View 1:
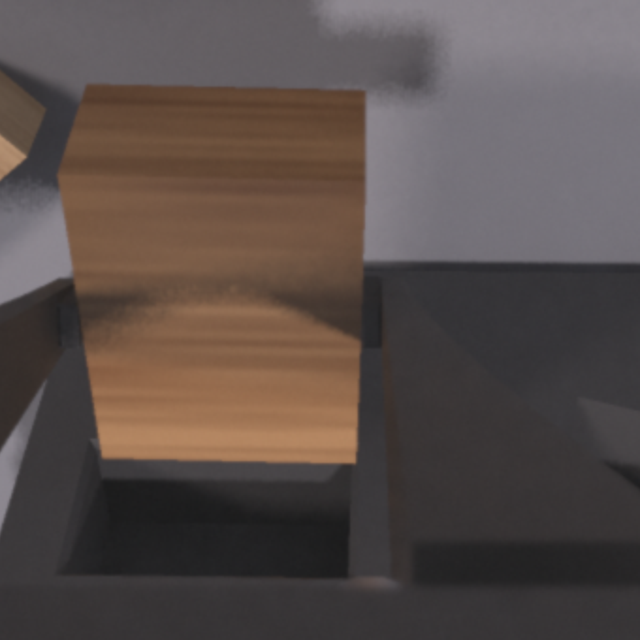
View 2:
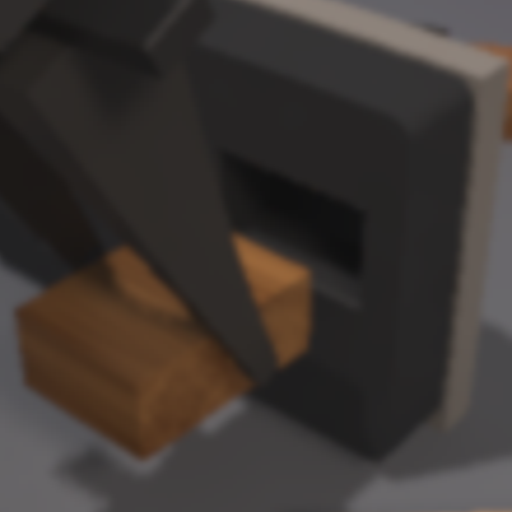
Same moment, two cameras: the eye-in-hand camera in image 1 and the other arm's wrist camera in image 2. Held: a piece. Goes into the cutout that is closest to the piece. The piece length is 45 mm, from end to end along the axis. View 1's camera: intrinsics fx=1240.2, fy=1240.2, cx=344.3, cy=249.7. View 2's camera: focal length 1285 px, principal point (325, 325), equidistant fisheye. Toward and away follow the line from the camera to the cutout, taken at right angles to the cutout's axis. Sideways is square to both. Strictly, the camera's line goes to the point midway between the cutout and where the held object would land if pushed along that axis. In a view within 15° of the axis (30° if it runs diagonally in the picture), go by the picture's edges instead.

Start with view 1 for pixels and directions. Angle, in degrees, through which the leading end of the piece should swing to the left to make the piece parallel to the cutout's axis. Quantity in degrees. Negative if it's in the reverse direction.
-1.4

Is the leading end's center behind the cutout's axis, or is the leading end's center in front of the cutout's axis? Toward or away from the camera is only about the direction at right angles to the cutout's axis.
Behind

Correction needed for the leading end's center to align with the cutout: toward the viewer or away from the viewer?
Toward

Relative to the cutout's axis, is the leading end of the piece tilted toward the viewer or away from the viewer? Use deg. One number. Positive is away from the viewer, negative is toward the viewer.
1.8

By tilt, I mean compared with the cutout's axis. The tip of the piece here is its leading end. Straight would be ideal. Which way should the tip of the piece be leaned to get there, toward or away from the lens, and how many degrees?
Toward the lens, 1.8°
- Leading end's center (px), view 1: (234, 409)
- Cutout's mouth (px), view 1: (214, 505)
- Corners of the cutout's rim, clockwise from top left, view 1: (95, 444), (352, 447), (348, 573), (63, 569)
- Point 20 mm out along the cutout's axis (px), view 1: (202, 399)
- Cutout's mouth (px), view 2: (285, 227)
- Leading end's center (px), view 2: (246, 278)
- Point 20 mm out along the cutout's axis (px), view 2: (219, 271)
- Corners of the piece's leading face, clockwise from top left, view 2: (186, 211), (310, 271), (308, 347), (188, 285)
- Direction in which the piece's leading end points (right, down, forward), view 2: [0.63, -0.44, 0.64]
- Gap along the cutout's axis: 9 mm
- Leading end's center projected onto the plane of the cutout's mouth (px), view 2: (276, 257)
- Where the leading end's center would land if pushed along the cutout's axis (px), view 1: (239, 457)
